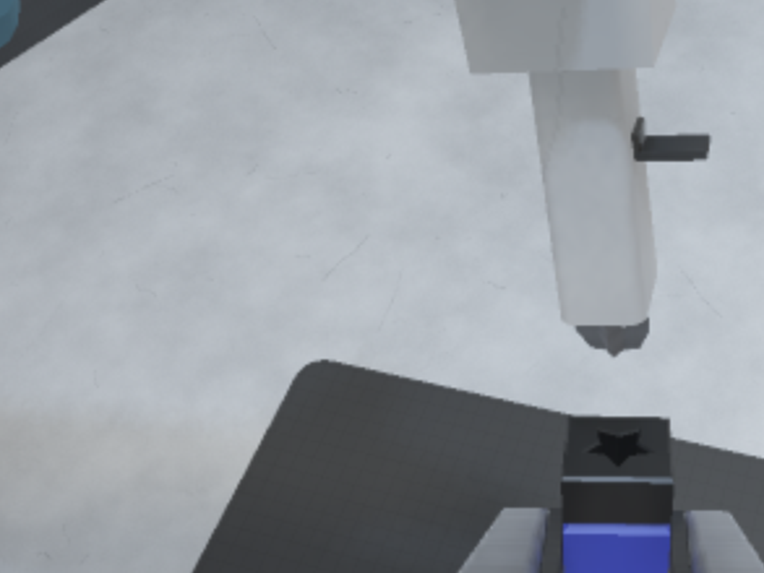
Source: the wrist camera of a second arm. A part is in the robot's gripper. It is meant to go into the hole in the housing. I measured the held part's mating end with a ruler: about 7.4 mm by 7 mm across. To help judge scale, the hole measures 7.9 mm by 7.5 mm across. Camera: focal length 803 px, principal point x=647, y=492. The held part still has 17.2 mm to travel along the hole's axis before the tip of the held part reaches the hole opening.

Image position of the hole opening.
x=618, y=445
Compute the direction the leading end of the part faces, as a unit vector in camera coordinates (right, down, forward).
[0.07, 0.71, 0.70]
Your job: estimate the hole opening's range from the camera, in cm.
9.7 cm
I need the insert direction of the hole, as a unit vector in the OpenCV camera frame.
[-0.04, 0.78, 0.62]
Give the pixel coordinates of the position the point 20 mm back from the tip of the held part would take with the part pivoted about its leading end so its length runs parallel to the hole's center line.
x=620, y=134
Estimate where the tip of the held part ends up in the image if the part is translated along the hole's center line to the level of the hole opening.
x=614, y=478
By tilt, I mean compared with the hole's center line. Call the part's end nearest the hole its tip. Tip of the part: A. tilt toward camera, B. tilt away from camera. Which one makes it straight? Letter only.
A
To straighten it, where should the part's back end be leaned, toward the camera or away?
It should be leaned away from the camera.
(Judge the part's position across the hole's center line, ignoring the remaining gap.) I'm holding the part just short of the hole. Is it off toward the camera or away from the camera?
It's off toward the camera.
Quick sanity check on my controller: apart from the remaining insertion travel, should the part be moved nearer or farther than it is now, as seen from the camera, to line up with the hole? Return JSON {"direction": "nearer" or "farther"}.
{"direction": "farther"}
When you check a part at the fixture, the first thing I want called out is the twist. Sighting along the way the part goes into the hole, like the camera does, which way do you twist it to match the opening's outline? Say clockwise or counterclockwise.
counterclockwise
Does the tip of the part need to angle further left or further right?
Further left
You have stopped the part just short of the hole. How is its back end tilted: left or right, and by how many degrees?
Left, 7°
